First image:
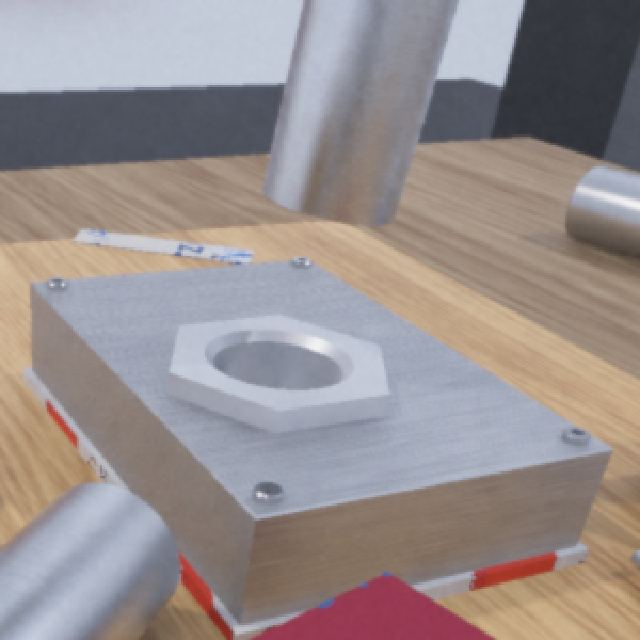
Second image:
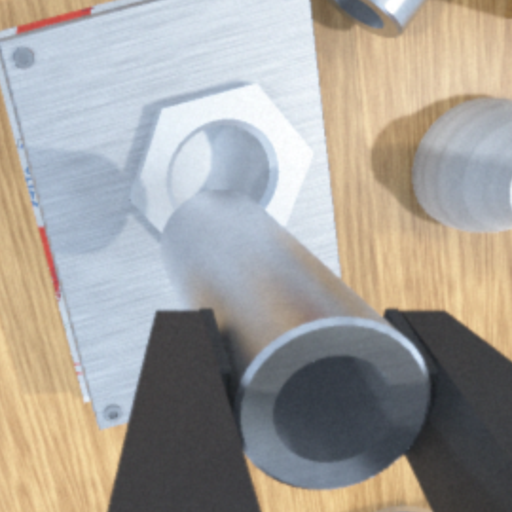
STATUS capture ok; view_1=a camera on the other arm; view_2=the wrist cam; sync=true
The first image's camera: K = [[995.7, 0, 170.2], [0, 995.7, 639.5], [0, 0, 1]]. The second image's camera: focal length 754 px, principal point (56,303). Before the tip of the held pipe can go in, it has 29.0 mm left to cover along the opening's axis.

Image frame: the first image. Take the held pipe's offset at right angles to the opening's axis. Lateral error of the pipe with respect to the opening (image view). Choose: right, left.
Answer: Right
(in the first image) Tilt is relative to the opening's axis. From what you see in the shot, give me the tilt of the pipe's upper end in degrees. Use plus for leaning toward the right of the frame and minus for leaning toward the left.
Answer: 5.7°
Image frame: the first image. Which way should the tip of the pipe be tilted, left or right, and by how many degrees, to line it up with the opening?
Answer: Right, 5.7 degrees
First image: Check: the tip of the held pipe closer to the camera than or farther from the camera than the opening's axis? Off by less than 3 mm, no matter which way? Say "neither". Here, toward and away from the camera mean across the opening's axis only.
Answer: farther
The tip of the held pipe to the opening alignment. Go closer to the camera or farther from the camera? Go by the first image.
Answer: closer
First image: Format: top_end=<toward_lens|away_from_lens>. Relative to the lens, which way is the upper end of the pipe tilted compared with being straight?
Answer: top_end=away_from_lens
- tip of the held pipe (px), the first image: (328,204)
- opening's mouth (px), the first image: (279,358)
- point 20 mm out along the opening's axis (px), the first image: (292,264)
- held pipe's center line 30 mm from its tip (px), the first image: (370,40)
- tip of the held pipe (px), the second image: (216,245)
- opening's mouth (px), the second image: (222,177)
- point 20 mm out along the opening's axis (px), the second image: (247,193)
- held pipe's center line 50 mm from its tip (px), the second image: (270,320)
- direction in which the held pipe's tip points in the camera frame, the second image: [0.00, -0.35, 0.94]
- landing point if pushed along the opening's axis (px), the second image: (186,217)
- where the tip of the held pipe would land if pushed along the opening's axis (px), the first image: (307,338)
